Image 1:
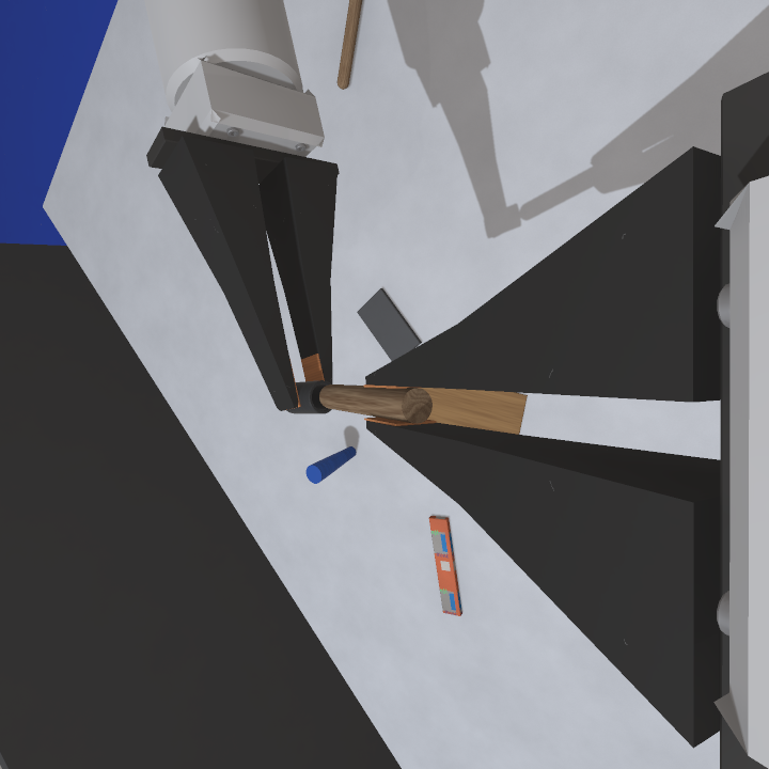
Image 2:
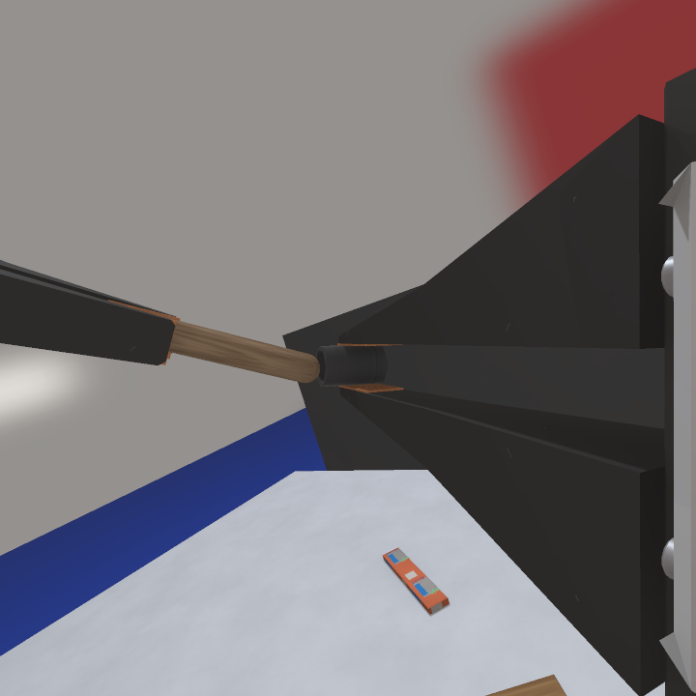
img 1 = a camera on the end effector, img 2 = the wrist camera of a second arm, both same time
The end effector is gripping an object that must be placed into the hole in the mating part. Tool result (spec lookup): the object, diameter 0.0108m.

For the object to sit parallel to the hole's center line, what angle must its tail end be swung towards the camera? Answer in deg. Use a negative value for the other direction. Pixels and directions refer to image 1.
-16
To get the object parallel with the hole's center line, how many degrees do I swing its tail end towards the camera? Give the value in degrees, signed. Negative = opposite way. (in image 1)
-16
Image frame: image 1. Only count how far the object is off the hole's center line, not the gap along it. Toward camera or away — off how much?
1.9 mm away from the camera.
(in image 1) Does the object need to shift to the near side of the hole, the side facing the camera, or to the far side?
near
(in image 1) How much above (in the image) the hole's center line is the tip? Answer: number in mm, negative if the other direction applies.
0.4
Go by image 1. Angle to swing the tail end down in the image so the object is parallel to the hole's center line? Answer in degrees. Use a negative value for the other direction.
-3
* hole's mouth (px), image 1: (323, 397)
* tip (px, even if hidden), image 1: (327, 396)
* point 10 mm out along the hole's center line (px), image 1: (336, 396)
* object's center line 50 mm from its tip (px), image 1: (377, 401)
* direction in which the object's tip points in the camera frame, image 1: [-0.46, -0.02, 0.89]
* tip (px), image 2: (319, 371)
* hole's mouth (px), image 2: (320, 366)
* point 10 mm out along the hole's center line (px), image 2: (293, 367)
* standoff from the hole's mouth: 0.7 mm
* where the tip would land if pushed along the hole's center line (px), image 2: (320, 371)
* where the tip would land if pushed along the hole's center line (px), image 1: (326, 396)
